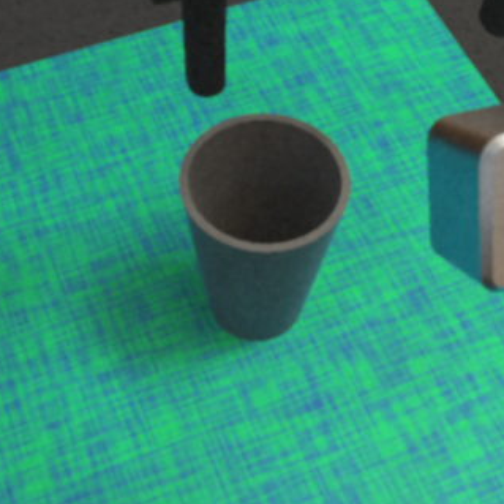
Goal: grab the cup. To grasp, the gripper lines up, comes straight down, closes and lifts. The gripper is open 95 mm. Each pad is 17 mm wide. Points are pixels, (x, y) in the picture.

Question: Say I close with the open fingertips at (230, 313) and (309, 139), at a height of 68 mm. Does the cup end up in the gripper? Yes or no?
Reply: Yes
